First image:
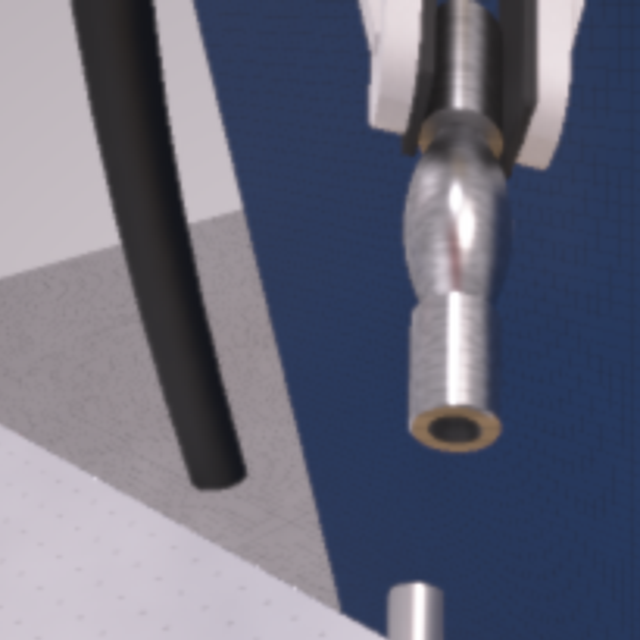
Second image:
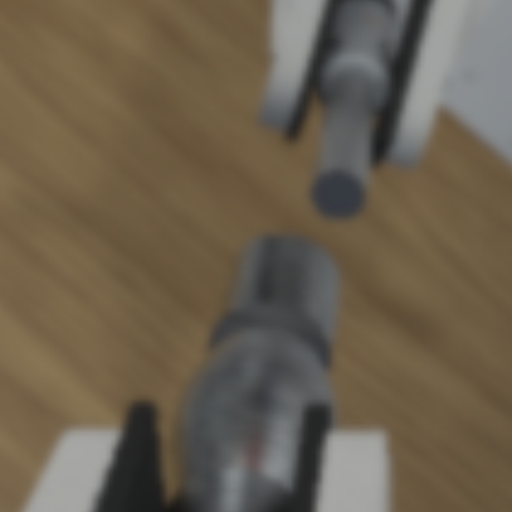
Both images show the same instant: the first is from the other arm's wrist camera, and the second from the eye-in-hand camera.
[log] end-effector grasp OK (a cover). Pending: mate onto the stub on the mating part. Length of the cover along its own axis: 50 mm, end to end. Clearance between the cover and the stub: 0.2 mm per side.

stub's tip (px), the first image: (416, 593)
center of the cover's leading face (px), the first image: (455, 430)
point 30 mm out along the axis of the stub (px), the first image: (423, 330)
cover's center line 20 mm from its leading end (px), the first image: (458, 264)
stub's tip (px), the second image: (338, 195)
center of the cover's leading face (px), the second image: (283, 282)
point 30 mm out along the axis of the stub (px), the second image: (317, 345)
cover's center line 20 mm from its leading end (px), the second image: (260, 402)
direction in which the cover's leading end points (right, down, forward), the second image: [0.01, -0.49, 0.87]
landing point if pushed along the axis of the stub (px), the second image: (300, 195)
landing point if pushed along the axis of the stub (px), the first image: (452, 597)
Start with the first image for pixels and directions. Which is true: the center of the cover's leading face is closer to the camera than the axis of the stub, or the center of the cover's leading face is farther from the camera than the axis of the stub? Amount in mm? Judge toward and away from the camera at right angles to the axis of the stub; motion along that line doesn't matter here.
0.7 mm farther
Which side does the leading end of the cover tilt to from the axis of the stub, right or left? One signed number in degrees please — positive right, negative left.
0
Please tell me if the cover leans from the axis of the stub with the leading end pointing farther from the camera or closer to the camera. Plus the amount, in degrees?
0°
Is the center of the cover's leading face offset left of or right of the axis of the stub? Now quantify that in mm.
3.6 mm right
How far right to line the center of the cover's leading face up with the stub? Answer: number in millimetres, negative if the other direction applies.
-3.6
